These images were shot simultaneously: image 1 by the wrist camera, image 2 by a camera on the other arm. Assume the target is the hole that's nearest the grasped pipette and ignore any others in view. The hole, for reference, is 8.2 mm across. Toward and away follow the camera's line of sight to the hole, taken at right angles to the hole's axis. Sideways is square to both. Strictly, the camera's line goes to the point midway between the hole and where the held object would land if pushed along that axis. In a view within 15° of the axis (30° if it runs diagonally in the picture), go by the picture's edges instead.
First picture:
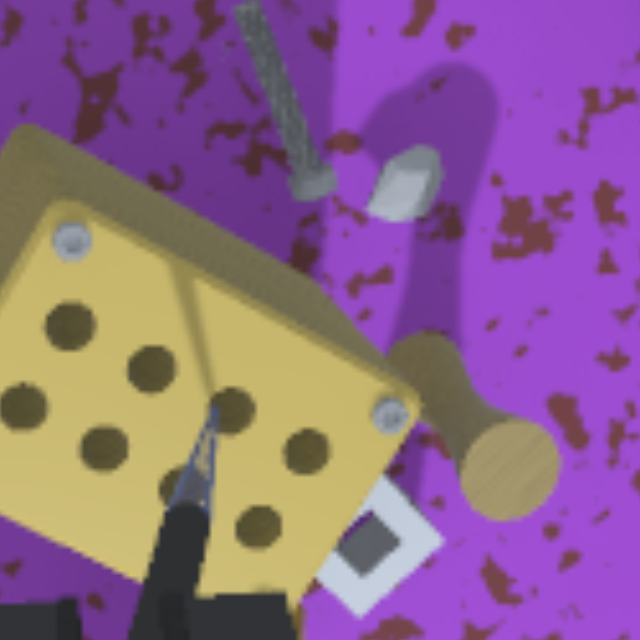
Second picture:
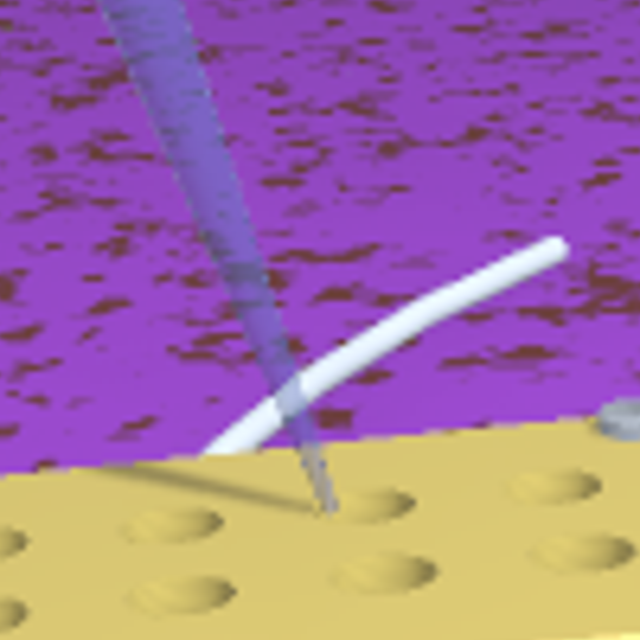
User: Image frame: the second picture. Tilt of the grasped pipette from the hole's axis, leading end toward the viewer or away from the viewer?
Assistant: away
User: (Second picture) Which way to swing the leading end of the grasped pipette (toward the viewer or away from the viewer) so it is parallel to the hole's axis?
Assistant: toward
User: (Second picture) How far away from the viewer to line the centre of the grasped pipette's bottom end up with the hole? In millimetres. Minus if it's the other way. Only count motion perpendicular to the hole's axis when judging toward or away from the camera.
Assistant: 1.0
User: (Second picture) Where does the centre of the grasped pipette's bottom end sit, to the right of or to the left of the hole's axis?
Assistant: left
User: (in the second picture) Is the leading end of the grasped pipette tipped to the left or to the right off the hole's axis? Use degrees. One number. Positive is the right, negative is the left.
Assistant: 14
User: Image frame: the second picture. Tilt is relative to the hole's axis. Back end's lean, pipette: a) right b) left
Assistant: b
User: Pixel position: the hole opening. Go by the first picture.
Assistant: (230, 411)
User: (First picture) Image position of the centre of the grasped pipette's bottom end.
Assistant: (215, 409)
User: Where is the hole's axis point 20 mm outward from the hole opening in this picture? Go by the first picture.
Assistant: (257, 457)
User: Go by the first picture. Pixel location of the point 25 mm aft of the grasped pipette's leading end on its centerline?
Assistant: (202, 458)
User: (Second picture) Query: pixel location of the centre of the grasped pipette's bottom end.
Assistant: (331, 510)
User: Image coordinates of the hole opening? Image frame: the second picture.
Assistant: (363, 506)
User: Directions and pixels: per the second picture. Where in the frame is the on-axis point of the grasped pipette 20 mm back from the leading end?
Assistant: (247, 287)
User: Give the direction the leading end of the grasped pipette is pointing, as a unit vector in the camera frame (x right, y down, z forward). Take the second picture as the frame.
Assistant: [0.27, 0.86, 0.42]
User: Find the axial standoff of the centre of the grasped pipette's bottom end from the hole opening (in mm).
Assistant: 0.3
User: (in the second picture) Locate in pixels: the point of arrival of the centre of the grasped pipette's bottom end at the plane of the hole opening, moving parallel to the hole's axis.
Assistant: (331, 513)
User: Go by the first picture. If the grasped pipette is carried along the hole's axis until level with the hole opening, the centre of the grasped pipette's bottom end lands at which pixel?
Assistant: (214, 408)
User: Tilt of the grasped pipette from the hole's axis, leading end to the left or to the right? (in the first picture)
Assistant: right
